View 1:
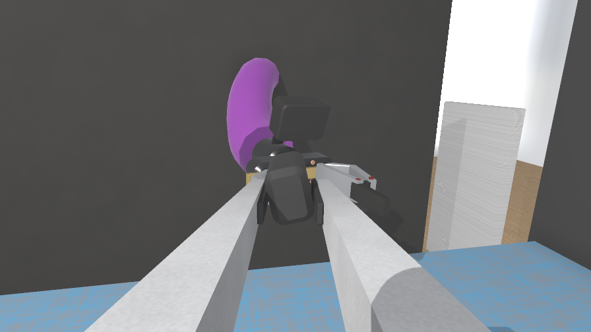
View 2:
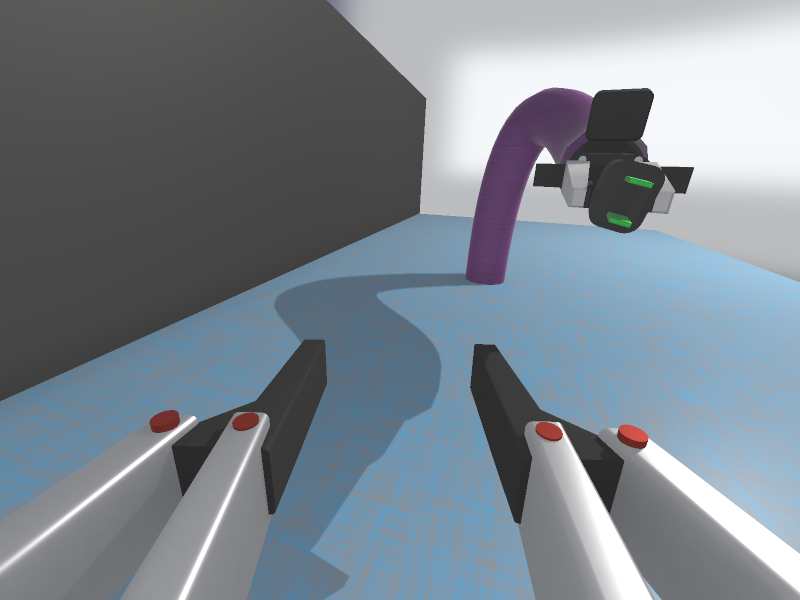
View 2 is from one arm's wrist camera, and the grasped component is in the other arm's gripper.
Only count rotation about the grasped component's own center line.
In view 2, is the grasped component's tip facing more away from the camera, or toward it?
toward
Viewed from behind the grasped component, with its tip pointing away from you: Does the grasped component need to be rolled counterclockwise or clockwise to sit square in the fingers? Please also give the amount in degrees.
13° clockwise
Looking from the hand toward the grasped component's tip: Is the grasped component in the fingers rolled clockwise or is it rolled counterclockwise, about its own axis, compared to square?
counterclockwise
